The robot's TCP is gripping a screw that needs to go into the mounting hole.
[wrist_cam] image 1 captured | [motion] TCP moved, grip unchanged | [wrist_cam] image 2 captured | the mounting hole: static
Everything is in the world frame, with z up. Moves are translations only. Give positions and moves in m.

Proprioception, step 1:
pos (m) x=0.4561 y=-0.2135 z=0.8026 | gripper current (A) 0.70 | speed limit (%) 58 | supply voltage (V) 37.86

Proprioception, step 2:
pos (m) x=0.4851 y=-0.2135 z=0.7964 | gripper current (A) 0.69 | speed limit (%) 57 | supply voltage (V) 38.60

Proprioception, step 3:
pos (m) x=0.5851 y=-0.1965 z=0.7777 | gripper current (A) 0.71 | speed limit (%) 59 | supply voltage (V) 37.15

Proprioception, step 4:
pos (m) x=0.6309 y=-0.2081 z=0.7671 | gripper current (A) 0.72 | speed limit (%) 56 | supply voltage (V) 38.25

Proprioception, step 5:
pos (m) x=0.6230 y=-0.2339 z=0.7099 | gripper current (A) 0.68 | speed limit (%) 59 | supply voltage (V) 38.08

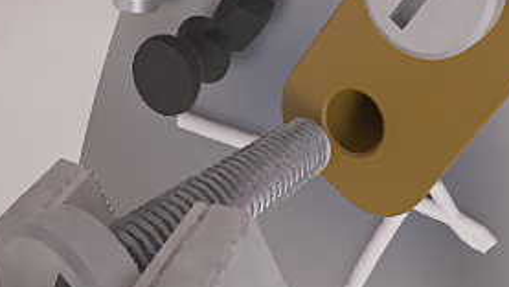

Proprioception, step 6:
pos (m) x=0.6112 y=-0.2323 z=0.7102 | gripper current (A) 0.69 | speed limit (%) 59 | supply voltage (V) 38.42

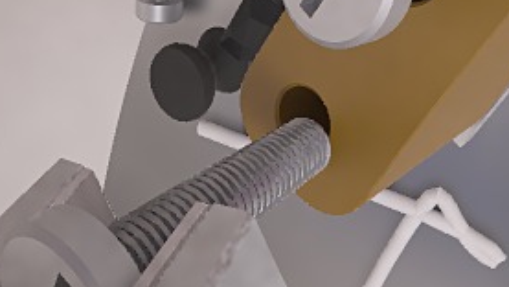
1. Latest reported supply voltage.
38.42 V
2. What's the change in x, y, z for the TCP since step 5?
x=-0.0118 y=0.0016 z=0.0003
